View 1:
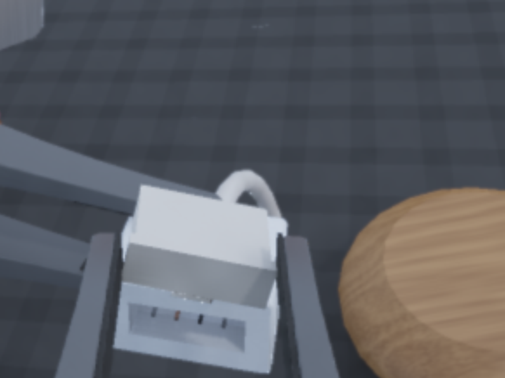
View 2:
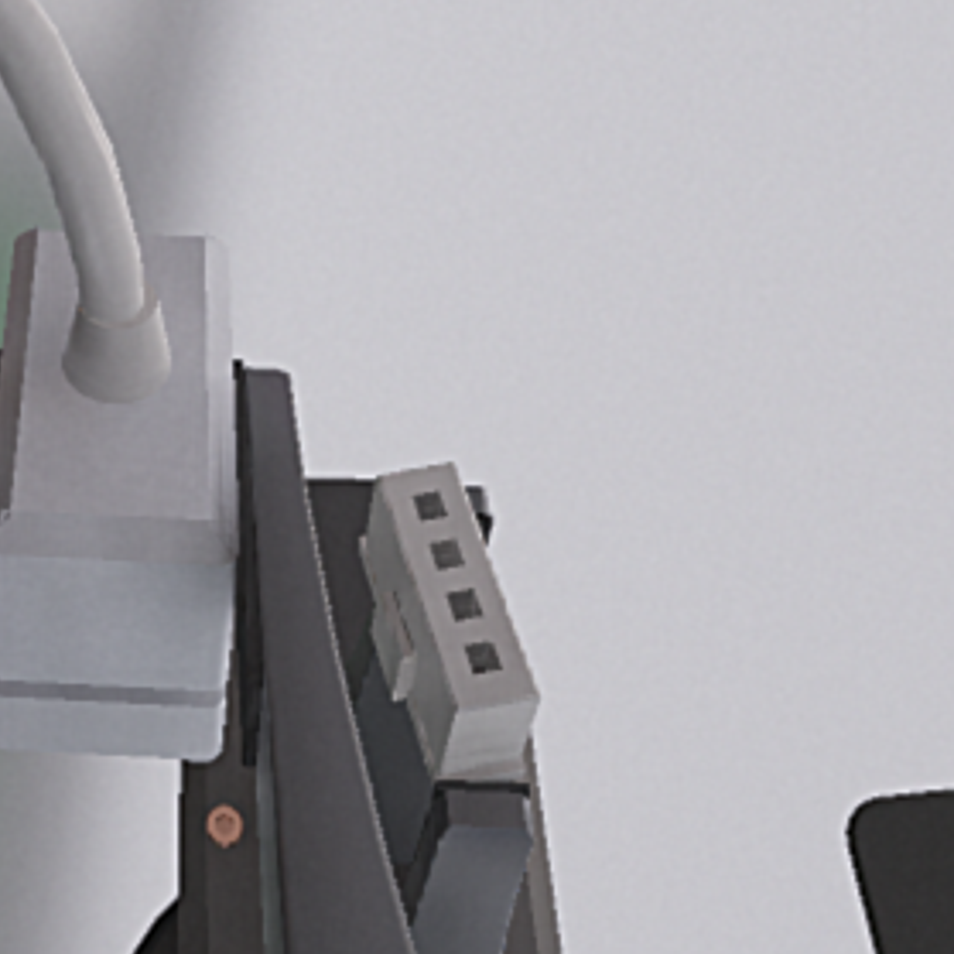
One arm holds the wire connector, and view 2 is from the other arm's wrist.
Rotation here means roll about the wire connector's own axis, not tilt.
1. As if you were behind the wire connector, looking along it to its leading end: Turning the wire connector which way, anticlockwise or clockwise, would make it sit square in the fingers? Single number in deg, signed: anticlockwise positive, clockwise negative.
12.7
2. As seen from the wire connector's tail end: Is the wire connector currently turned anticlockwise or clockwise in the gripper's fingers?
Clockwise
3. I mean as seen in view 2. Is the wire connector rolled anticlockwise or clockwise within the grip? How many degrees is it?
12.7° anticlockwise
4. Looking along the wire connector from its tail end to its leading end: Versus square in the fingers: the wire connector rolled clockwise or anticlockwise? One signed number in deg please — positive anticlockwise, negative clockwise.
-12.7
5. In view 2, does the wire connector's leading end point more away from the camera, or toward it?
Toward
